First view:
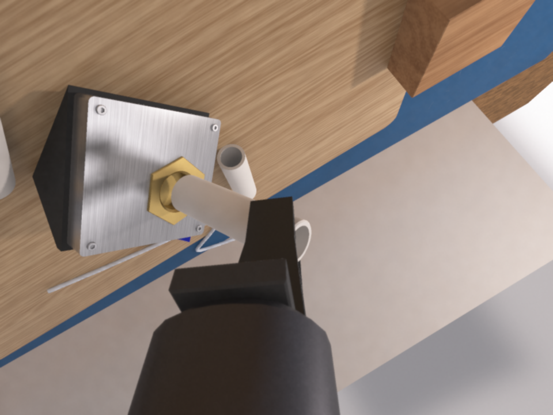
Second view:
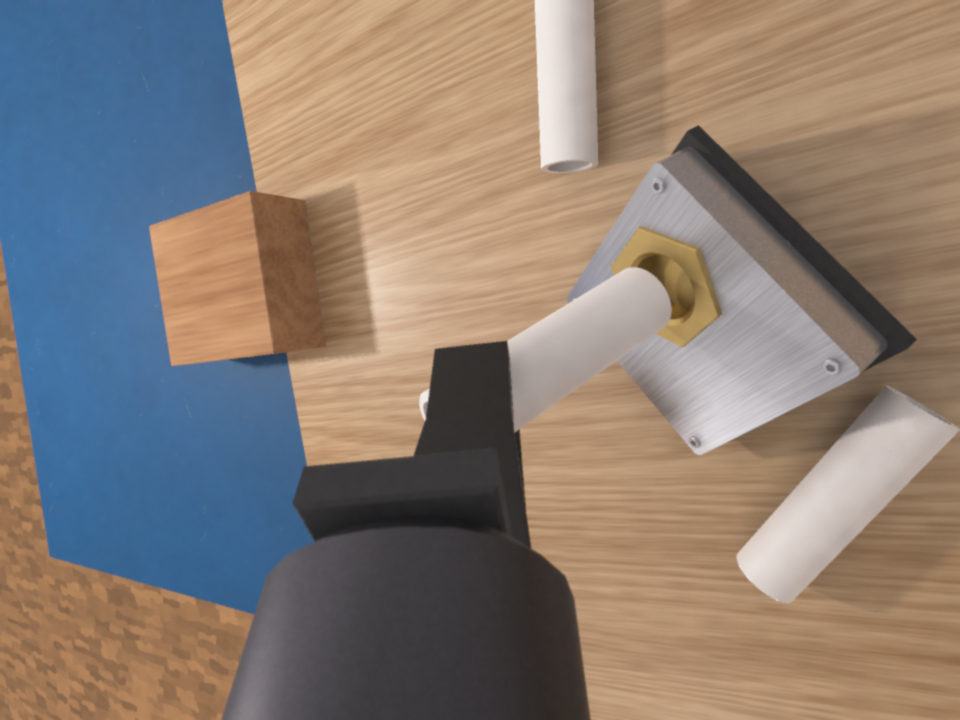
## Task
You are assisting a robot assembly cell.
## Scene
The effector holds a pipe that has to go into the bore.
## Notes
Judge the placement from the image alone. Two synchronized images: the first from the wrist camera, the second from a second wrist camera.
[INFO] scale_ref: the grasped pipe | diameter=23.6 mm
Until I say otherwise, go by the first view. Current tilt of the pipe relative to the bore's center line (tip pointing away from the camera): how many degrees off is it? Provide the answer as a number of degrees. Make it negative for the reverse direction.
0
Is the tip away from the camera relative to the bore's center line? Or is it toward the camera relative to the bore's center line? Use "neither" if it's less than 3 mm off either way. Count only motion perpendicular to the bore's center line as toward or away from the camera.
neither
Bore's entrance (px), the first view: x=178, y=192
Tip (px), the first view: x=187, y=193
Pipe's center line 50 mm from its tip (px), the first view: x=246, y=220
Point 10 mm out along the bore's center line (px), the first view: x=188, y=196
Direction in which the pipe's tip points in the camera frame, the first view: [-0.78, -0.31, 0.55]
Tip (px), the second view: x=642, y=299
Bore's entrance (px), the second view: x=660, y=289
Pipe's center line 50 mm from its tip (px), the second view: x=532, y=371
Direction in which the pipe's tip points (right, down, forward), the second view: [0.78, -0.48, 0.41]
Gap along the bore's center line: 7.6 mm
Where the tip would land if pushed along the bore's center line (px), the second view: x=656, y=290
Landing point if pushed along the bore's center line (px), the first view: x=180, y=190
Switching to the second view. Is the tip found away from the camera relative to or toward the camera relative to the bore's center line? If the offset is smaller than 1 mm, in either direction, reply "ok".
Away
